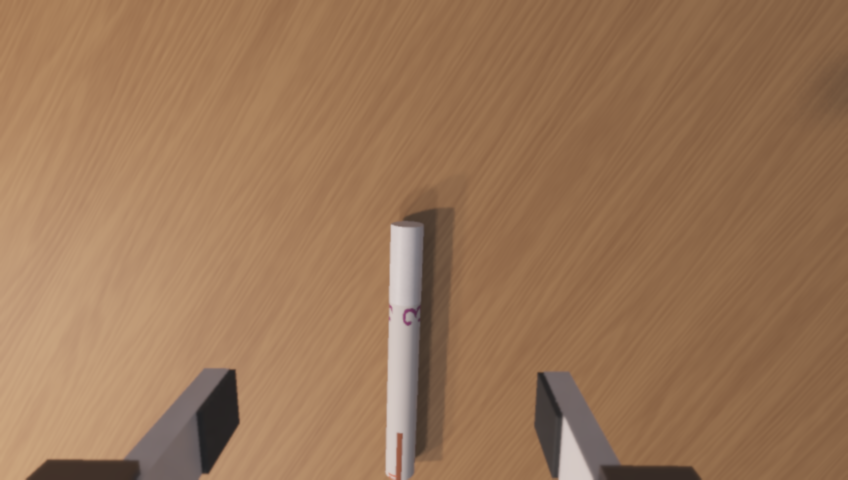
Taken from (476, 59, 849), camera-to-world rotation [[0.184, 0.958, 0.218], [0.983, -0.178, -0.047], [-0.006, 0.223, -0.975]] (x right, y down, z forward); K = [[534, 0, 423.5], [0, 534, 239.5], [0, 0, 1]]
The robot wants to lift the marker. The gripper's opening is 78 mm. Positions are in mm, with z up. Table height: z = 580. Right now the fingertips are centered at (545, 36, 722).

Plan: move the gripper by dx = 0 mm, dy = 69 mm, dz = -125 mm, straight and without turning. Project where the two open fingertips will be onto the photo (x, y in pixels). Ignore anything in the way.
(465, 242) and (625, 243)

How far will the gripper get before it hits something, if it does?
All the way
